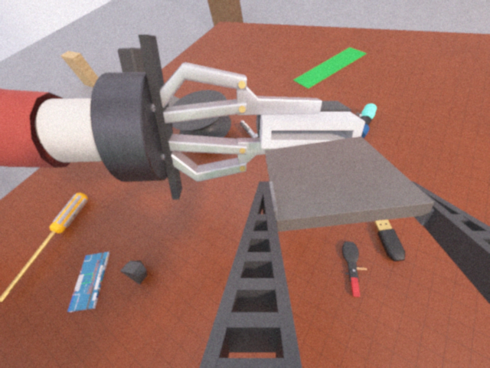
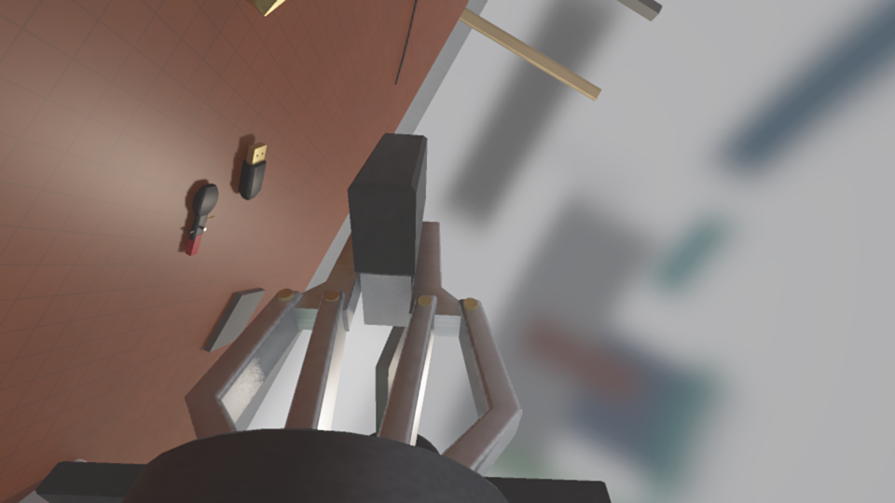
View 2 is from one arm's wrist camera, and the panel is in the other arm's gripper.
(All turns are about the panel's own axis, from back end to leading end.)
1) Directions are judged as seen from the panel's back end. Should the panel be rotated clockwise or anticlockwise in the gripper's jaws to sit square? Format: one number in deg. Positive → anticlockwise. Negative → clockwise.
-9

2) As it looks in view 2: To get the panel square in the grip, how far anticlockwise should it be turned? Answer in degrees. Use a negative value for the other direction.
+9

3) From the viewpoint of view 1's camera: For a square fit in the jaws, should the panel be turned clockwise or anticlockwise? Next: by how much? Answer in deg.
clockwise, 9 degrees
